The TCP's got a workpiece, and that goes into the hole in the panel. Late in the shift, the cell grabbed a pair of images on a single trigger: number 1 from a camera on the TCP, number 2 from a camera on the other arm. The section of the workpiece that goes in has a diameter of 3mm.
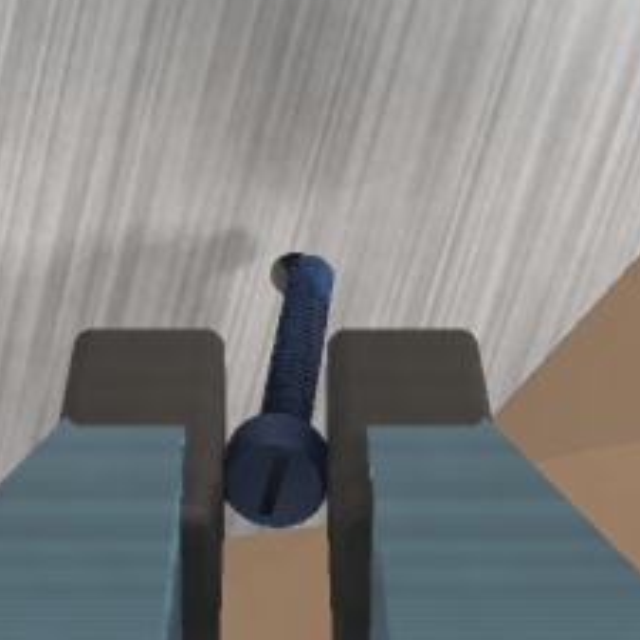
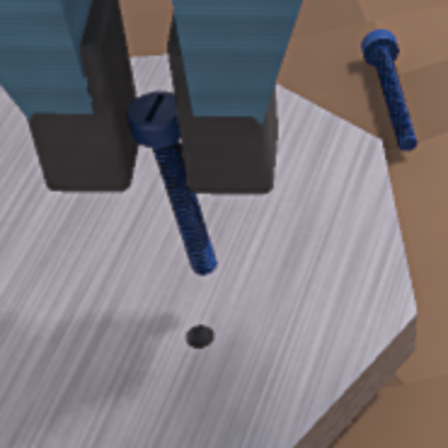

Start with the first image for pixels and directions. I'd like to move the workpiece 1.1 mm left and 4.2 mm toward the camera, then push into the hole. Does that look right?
Not yet. That move goes the wrong way. Tilt the workpiece's rear end 5.9° right, pivoting on its leading end. Shift the workpiece 1.1 mm left and 4.2 mm away from the camera. Then slide it straight in.
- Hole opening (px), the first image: [294, 274]
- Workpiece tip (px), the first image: [311, 274]
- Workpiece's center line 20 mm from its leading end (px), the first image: [279, 451]
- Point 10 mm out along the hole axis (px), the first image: [296, 353]
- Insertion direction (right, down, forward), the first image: [0.00, -0.39, 0.92]
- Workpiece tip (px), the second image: [204, 266]
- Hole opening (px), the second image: [199, 336]
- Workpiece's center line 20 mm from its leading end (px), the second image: [162, 133]
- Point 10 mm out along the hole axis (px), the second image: [189, 281]
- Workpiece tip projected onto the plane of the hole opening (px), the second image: [211, 307]
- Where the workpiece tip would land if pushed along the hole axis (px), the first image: [309, 218]
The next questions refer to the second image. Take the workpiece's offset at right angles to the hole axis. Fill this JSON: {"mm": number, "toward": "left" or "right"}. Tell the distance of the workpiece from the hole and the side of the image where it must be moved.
{"mm": 1.9, "toward": "left"}
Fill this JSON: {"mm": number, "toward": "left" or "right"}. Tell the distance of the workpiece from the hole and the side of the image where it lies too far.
{"mm": 1.9, "toward": "right"}
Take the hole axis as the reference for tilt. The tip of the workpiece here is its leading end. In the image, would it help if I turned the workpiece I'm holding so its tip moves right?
No
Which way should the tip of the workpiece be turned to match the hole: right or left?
Left
